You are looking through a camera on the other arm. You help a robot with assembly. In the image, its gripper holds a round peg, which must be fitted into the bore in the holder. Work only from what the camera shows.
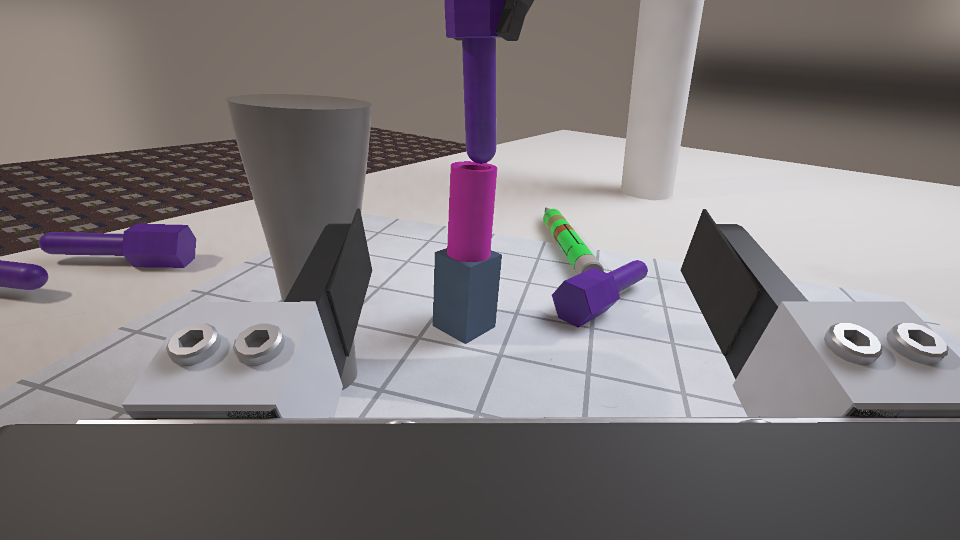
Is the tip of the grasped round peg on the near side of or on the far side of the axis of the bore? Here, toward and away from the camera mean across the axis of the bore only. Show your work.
Tip at x=481, y=163, bore at x=474, y=166
Gap along the axis ≈ 2.4 mm
Pushed straight in, it lands at x=481, y=168
Its miss has a component of 1.6 px to the near side
Scale that way ≈ 0.47 px/mm
Offset = 1.6 / 0.47 = 3.4 mm
Answer: Near side

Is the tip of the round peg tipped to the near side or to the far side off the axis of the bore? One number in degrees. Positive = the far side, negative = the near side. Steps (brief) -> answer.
If it were straight, the round peg would be seen about 78° from end-on
It's seen about 75° from end-on
Its tail end leans 78 - 75 = 3° to the near side, so its tip points to the far side
Answer: 3

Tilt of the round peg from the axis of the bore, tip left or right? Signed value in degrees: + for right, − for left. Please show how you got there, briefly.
Tip at x=481, y=163
50 mm back along its center line: x=478, y=42
If it were straight, that would be at x=489, y=42
The difference has a component of 10.8 px left
At about 2.43 px/mm, that's 10.8 / 2.43 = 4.4 mm
Its tail end leans asin(4.4 / 50) = 5° that way, so its tip points right
Answer: 5

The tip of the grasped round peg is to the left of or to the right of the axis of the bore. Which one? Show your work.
Tip at x=481, y=163, bore at x=474, y=166
Gap along the axis ≈ 2.4 mm
Pushed straight in, it lands at x=481, y=168
Its miss has a component of 7.1 px right
Scale that way ≈ 2.16 px/mm
Offset = 7.1 / 2.16 = 3.3 mm
Answer: Right

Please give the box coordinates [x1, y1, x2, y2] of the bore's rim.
[459, 162, 489, 169]

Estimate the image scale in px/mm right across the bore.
2.1

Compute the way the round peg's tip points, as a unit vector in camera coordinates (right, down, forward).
[0.02, 0.89, 0.45]

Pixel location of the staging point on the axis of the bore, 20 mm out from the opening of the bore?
x=476, y=121

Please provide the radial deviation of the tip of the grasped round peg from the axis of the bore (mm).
4.7
